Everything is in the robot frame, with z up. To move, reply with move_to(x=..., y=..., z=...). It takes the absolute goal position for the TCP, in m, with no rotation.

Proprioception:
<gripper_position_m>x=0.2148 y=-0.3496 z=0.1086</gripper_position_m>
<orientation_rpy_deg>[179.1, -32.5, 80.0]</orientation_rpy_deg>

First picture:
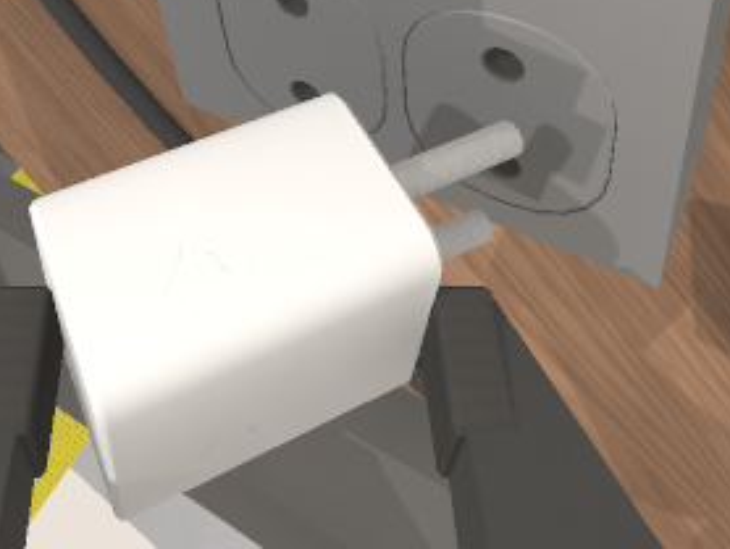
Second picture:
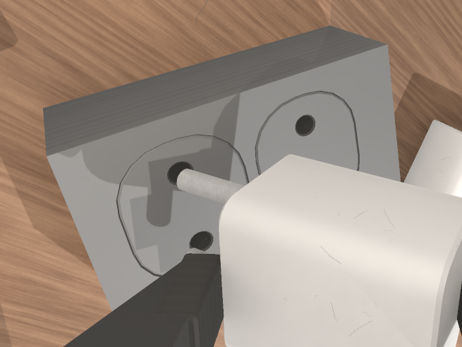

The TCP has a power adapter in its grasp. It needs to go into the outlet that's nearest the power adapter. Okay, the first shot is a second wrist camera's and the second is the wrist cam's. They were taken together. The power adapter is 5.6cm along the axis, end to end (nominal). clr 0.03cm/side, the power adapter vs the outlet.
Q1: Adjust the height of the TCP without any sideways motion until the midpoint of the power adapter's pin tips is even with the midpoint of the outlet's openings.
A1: move_to(x=0.2148, y=-0.3496, z=0.1008)

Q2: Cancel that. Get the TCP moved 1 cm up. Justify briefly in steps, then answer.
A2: Now at x=0.2148 y=-0.3496 z=0.1086
Move by x=0.0000 y=0.0000 z=0.0100
x: 0.2148 + 0.0000 = 0.2148
y: -0.3496 + 0.0000 = -0.3496
z: 0.1086 + 0.0100 = 0.1186
Final answer: move_to(x=0.2148, y=-0.3496, z=0.1186)
